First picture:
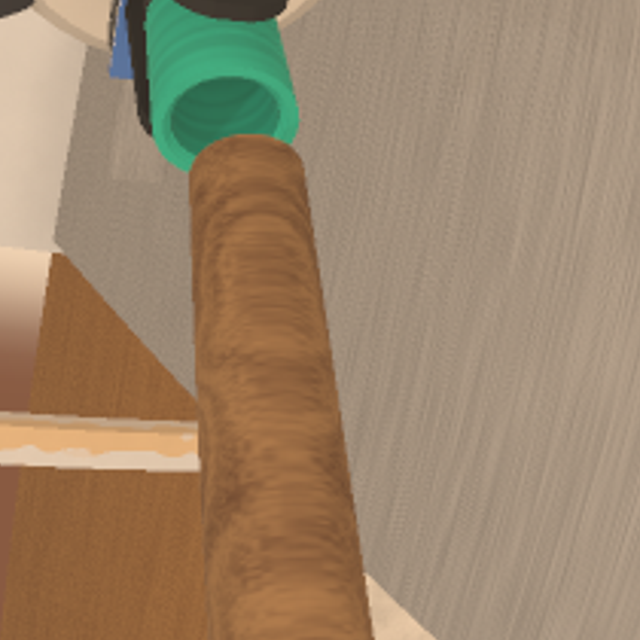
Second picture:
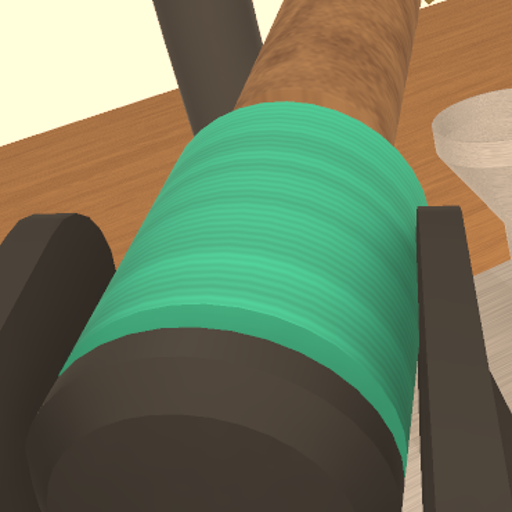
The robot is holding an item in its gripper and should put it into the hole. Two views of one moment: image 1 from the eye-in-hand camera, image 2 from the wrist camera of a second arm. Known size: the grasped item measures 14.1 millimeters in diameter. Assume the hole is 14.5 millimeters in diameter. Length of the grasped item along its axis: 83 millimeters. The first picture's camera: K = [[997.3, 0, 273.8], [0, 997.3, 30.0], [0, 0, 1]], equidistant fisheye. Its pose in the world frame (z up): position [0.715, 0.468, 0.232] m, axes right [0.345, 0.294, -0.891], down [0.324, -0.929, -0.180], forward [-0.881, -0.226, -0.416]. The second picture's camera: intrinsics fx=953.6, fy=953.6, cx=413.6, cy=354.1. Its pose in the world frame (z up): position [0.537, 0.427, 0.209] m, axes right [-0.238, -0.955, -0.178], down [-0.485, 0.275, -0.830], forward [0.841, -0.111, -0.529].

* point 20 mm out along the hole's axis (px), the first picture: x=244, y=238
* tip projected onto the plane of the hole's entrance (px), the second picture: x=280, y=238
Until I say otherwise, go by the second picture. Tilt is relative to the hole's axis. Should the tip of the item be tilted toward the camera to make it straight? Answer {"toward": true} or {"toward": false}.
{"toward": true}
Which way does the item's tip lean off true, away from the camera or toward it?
Away
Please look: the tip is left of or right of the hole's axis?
left
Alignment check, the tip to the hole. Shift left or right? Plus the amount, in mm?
right, 1.0 mm
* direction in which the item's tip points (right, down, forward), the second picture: [-0.08, 0.67, -0.74]
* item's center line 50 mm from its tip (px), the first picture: x=282, y=560
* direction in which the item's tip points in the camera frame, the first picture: [-0.08, -0.59, 0.80]
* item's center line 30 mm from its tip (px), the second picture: x=350, y=19
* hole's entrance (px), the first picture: x=226, y=125
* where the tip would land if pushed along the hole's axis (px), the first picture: x=236, y=117
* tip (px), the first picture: x=246, y=176
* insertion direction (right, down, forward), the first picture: [-0.14, -0.59, 0.80]
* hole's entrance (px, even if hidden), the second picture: x=299, y=225
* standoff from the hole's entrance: 11.0 mm
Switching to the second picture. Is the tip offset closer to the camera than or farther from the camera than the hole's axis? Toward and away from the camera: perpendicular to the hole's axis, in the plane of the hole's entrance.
farther
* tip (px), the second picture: x=303, y=167
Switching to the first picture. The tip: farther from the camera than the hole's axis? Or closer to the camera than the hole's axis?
closer
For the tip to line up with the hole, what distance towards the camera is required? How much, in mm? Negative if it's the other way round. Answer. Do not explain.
-1.1
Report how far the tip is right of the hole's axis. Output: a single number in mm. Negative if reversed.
+1.5
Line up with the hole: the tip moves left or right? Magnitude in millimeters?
left, 1.5 mm
